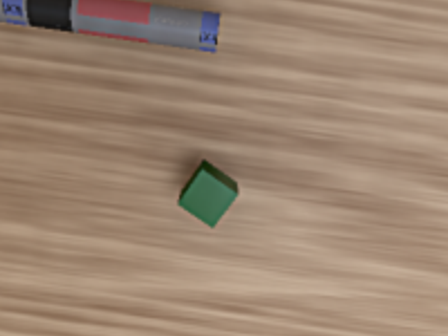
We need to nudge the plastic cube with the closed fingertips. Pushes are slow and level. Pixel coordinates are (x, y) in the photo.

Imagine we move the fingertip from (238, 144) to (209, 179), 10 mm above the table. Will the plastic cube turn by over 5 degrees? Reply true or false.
true
